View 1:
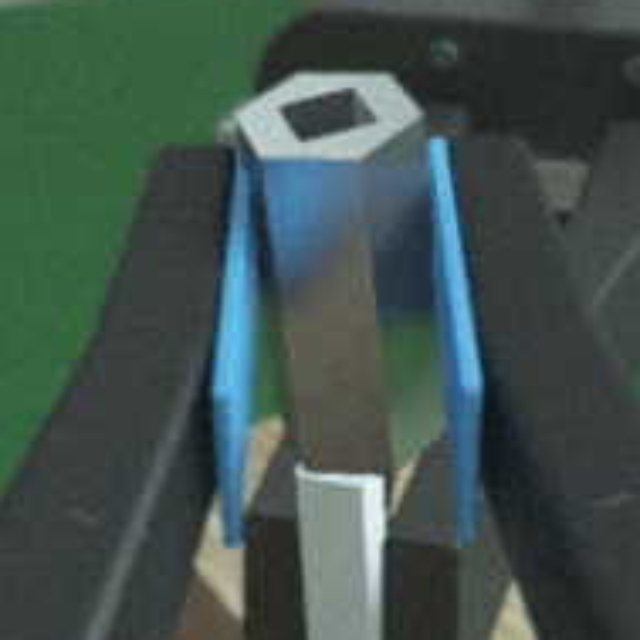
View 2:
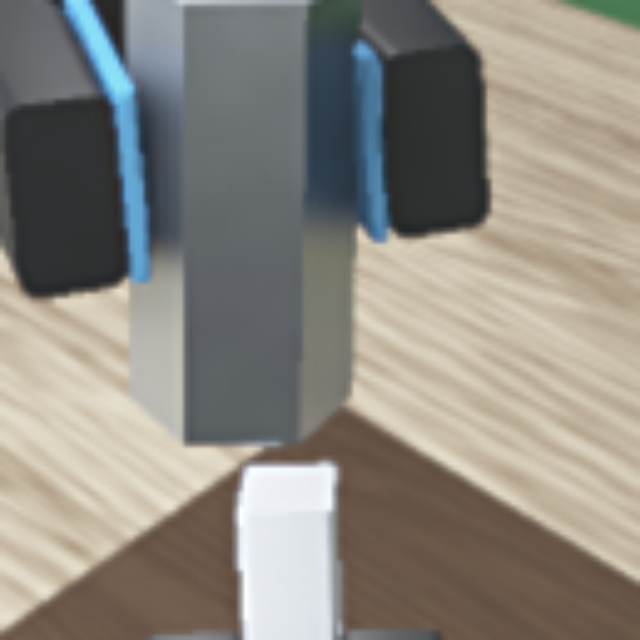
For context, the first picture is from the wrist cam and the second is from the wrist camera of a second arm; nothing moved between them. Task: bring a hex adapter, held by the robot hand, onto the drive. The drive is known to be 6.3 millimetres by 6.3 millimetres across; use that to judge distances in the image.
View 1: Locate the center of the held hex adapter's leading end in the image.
(363, 421)
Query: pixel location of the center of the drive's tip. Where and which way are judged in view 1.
(338, 455)
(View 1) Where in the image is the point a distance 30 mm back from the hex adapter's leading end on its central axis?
(327, 119)
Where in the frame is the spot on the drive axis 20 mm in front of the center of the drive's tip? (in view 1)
(326, 270)
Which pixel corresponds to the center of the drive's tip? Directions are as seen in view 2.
(287, 488)
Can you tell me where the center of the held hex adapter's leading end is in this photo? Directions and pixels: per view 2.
(242, 400)
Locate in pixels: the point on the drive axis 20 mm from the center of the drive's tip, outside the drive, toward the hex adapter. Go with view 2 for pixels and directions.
(275, 217)
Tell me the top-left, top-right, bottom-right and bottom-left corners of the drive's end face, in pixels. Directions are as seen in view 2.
(246, 466), (335, 464), (331, 511), (238, 513)
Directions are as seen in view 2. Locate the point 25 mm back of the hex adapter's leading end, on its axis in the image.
(244, 56)
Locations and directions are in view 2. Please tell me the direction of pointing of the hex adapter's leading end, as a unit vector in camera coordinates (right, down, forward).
[-0.03, 0.98, 0.22]
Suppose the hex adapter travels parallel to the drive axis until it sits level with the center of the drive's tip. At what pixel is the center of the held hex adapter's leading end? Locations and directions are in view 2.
(245, 477)
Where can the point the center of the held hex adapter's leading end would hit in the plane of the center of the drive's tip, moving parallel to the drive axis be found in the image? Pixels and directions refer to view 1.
(366, 474)
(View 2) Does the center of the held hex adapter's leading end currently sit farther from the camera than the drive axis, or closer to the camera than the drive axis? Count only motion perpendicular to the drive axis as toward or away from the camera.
farther
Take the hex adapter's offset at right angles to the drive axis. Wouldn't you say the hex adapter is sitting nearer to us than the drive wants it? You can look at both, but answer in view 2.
No
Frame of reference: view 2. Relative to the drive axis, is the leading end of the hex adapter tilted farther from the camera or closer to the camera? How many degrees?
0 deg
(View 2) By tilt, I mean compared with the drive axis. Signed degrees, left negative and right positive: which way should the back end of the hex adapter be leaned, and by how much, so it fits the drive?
-3°
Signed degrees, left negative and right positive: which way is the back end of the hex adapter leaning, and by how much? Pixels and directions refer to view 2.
+3°
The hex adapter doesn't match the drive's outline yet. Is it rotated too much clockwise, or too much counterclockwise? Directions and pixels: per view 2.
It's rotated too much counterclockwise.
